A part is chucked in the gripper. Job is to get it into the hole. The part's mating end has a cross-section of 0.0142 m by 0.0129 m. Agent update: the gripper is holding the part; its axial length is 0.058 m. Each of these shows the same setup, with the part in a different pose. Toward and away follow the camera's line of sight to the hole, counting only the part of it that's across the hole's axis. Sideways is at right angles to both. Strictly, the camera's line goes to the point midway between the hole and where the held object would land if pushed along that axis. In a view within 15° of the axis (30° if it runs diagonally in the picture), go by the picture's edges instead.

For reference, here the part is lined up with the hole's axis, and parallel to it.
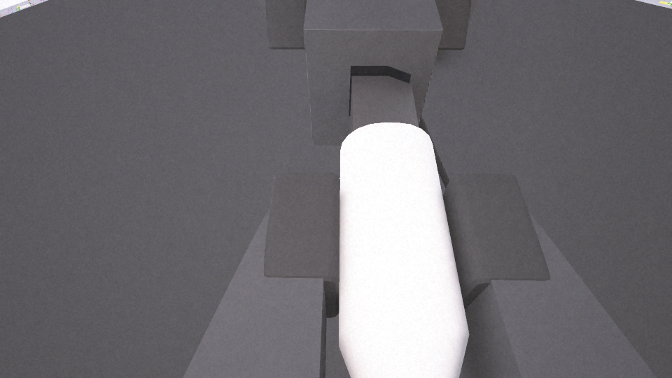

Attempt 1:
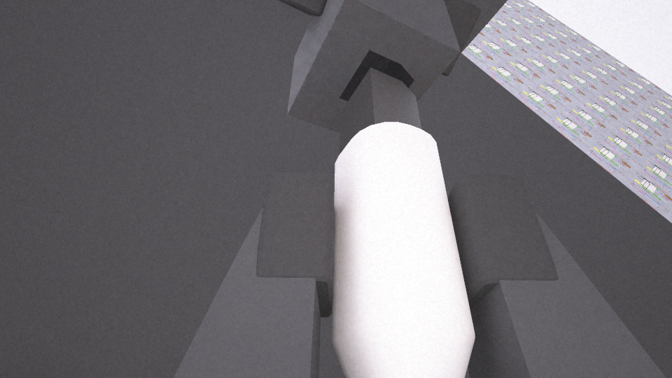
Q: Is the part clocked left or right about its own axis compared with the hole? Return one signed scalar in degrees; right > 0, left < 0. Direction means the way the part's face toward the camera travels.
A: 0.0

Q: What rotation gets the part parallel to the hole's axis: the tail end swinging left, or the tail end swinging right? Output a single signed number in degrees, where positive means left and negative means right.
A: -0.2

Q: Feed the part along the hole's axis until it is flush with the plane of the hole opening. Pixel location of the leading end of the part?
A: [377, 85]

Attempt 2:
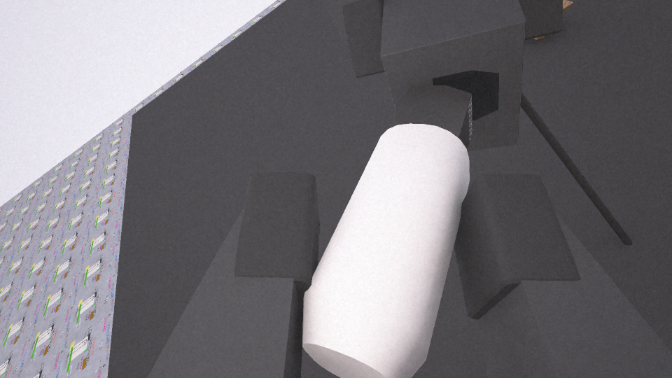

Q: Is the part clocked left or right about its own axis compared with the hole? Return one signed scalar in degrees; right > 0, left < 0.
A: 1.7

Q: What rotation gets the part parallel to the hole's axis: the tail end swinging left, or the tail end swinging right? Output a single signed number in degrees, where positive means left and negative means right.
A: -14.8

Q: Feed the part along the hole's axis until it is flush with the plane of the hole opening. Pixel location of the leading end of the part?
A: [441, 101]

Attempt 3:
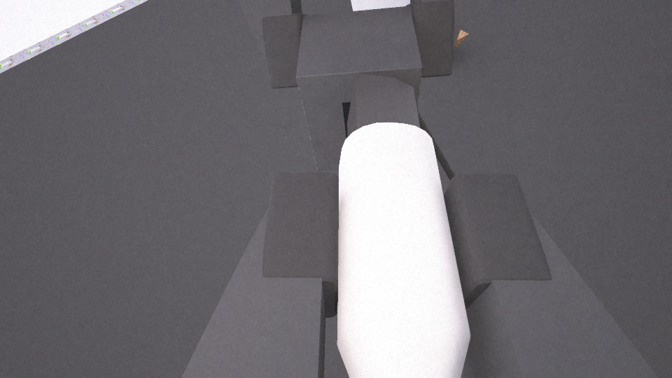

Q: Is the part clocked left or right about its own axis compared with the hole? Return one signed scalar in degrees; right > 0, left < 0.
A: 11.2

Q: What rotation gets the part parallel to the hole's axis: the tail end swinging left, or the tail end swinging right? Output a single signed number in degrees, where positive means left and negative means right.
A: 0.0

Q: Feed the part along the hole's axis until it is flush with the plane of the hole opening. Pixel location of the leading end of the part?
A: [378, 94]

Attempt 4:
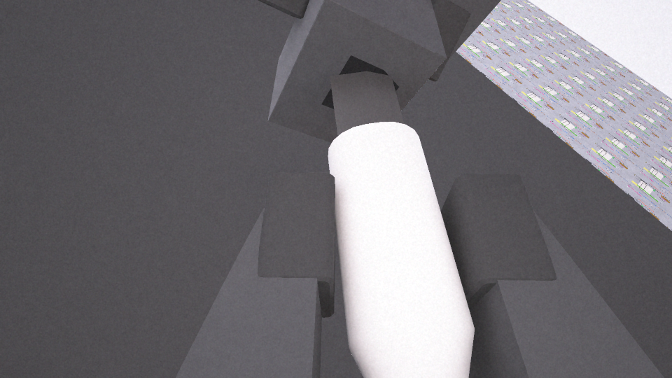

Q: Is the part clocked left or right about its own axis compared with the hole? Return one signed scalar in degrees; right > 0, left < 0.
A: -31.4

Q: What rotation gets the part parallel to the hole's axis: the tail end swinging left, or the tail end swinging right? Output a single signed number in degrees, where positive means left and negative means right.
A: 6.0

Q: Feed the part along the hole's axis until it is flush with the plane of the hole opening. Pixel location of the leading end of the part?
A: [361, 92]

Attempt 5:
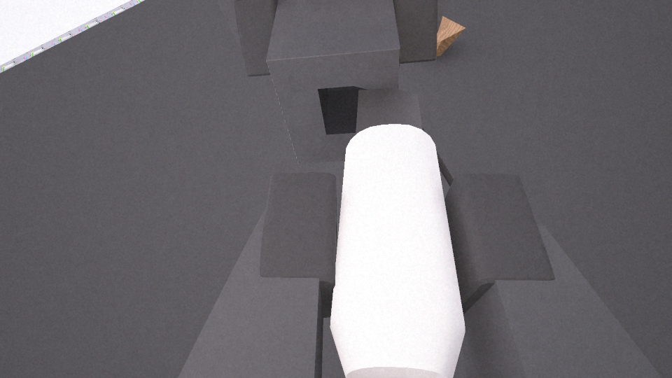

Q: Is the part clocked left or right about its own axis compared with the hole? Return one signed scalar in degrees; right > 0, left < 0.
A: -1.0

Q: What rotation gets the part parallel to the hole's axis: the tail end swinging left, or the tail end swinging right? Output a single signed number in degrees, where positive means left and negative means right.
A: -2.9

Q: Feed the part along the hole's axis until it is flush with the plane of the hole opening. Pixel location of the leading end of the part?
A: [388, 110]

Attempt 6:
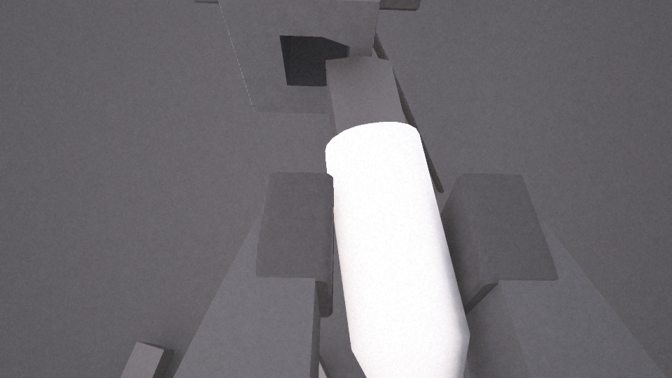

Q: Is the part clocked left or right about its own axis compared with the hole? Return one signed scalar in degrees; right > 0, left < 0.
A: -1.9

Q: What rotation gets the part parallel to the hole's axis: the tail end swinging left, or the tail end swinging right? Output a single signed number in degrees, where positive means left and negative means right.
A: 8.7

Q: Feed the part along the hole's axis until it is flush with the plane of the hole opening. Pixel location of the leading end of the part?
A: [356, 72]

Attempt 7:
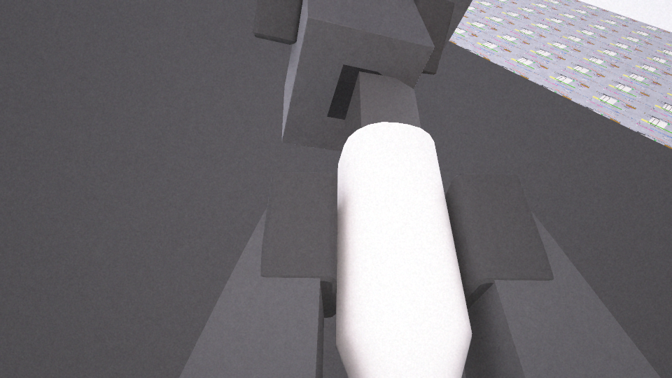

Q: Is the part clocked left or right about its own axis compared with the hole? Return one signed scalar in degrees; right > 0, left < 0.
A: -4.3

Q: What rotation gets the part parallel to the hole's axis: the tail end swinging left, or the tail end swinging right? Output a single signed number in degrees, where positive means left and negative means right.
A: -5.1

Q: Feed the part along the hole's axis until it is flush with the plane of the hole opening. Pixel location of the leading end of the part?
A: [377, 91]
